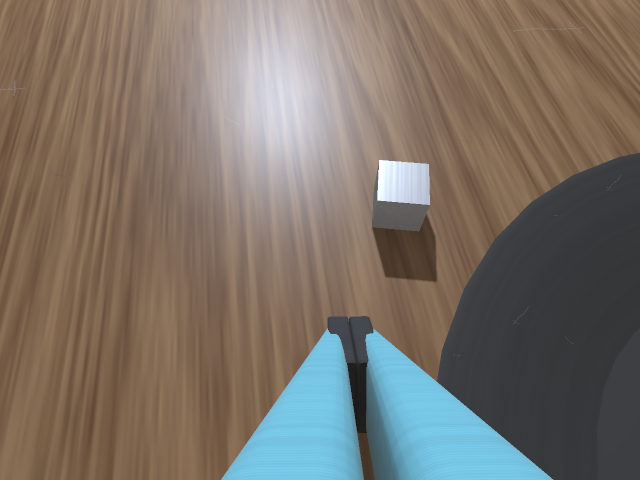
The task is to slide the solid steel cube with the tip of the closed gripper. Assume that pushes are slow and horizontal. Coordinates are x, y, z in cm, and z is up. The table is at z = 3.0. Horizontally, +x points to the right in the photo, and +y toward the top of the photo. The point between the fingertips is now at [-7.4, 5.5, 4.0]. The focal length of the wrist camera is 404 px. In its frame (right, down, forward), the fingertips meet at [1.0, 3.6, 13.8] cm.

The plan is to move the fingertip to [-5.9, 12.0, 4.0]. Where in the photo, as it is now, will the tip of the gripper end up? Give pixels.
[380, 190]

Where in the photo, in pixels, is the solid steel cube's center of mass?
[399, 196]

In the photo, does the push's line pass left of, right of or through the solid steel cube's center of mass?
Left of it

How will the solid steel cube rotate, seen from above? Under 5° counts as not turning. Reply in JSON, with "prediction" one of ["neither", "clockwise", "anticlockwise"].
{"prediction": "clockwise"}

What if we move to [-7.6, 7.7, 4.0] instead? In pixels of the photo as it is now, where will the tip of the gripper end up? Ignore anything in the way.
[341, 286]
